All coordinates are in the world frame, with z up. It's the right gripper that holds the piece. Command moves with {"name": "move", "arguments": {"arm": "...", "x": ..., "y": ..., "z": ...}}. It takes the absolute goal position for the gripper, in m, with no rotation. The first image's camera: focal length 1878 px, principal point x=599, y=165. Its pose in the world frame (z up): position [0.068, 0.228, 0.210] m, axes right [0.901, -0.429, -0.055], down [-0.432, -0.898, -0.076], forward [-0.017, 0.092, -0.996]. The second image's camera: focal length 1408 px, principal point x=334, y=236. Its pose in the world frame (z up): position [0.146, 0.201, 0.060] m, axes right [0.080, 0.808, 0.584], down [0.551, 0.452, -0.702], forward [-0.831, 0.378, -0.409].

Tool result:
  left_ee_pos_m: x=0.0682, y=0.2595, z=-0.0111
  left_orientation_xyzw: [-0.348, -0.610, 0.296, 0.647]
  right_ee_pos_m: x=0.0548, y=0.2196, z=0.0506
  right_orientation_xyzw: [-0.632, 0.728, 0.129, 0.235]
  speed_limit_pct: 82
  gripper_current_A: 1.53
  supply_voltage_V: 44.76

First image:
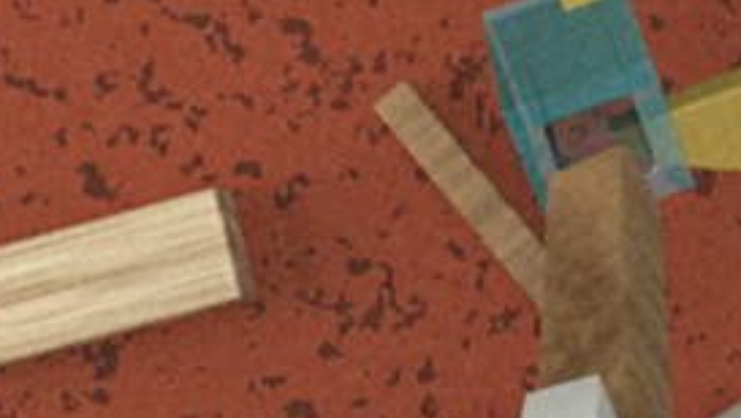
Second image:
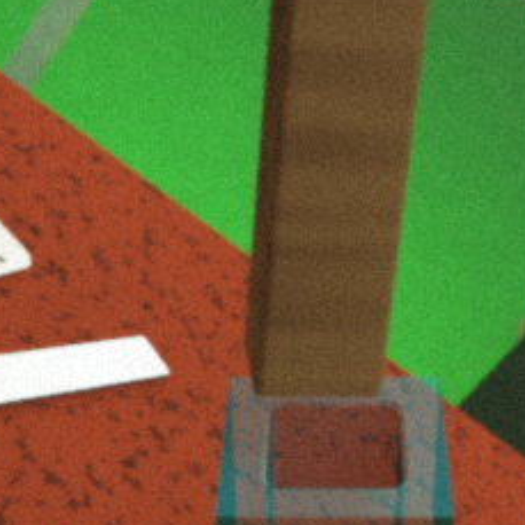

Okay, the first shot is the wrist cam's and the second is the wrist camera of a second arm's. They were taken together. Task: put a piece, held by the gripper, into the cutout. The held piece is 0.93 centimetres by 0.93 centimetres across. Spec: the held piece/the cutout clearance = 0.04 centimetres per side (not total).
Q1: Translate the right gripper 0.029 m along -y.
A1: {"name": "move", "arguments": {"arm": "right", "x": 0.0548, "y": 0.1906, "z": 0.0506}}
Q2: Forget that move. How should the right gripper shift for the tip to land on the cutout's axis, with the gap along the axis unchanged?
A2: {"name": "move", "arguments": {"arm": "right", "x": 0.0560, "y": 0.2209, "z": 0.0517}}
